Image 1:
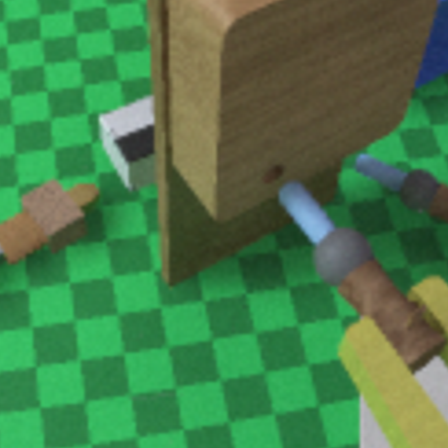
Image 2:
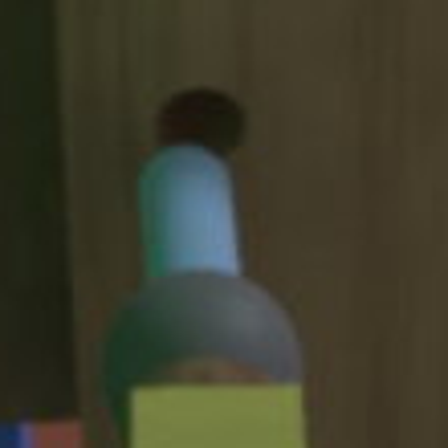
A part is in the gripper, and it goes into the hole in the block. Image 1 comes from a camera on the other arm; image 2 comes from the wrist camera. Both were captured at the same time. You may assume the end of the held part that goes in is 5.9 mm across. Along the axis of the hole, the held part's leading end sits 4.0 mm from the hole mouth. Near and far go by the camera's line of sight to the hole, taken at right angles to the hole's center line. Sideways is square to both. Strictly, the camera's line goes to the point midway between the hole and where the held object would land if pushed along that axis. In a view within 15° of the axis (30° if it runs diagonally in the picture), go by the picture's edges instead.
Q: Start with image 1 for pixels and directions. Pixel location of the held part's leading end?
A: [287, 188]
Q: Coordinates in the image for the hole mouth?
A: [274, 174]
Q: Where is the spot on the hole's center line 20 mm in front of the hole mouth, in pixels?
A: [329, 242]
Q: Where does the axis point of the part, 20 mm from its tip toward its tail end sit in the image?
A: [343, 257]
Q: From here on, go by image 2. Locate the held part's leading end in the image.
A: [183, 174]
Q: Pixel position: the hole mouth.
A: [200, 126]
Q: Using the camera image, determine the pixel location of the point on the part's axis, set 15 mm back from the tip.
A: [196, 317]
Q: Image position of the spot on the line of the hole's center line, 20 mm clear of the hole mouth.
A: [218, 314]
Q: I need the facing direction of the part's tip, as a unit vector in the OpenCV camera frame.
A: [-0.06, -0.71, 0.70]
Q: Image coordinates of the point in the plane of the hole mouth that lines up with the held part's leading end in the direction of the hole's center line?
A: [180, 139]
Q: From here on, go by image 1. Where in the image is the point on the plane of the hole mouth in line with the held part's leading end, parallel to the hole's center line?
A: [277, 175]
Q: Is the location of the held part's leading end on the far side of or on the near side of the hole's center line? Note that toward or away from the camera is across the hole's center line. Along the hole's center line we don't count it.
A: far side
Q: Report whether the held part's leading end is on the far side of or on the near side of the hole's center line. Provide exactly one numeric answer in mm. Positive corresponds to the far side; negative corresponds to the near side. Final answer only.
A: 1.6
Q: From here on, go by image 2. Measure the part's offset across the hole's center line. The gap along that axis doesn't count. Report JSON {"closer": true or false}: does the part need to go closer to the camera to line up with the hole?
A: {"closer": true}
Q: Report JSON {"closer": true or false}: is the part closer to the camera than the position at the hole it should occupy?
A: {"closer": false}
